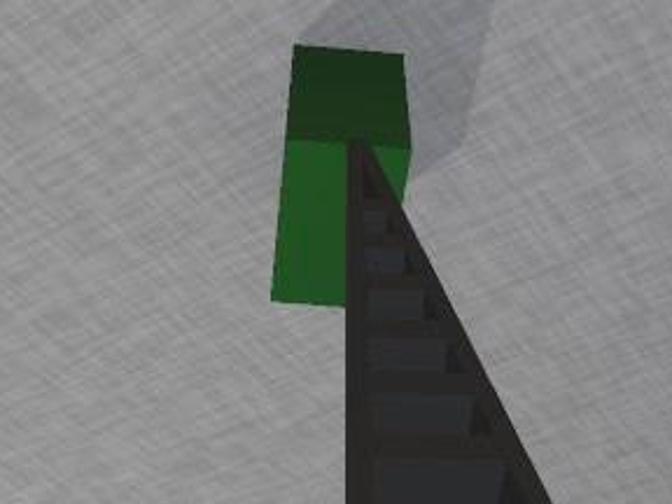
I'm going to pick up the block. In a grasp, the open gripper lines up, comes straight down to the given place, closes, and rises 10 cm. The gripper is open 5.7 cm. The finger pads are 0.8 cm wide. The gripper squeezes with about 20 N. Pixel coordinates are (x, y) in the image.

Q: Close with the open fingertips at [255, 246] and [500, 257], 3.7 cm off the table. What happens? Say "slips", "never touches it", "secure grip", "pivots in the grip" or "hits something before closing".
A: never touches it
